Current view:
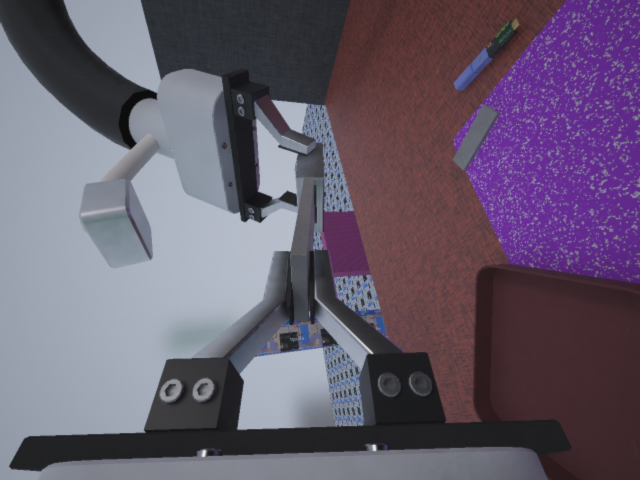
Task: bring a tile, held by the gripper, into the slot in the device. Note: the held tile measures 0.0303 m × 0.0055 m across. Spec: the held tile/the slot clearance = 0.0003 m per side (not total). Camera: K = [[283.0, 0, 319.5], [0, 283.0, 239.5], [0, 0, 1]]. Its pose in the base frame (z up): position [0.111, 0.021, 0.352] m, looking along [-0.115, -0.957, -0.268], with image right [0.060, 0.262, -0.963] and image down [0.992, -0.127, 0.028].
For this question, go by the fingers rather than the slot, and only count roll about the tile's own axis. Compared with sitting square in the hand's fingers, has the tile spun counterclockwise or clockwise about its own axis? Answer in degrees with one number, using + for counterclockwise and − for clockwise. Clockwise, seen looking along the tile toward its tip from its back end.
0
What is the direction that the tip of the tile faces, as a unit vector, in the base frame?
[-0.59, -0.76, -0.25]
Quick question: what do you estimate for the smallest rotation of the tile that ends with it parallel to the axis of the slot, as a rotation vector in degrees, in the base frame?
[0, 4, -12]
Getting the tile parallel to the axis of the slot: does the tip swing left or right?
Left
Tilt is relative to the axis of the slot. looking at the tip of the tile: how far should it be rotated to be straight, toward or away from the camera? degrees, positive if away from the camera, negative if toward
-12°
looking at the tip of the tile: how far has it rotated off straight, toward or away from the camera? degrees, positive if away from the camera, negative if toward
+12°
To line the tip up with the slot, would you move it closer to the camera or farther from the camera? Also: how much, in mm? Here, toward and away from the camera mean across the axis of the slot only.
Farther, 12 mm
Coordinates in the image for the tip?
[309, 201]
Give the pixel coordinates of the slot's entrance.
[312, 205]
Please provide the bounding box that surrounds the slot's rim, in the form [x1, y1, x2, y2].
[306, 185, 316, 223]
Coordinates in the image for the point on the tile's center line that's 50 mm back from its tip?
[305, 242]
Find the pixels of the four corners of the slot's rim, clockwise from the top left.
[306, 185], [316, 185], [316, 223], [308, 223]
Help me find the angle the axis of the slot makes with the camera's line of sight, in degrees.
35 degrees
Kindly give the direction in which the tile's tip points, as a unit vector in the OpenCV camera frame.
[0.01, -0.50, 0.87]
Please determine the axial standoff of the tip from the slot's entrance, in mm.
13 mm
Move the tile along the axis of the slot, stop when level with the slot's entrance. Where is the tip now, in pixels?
[309, 189]
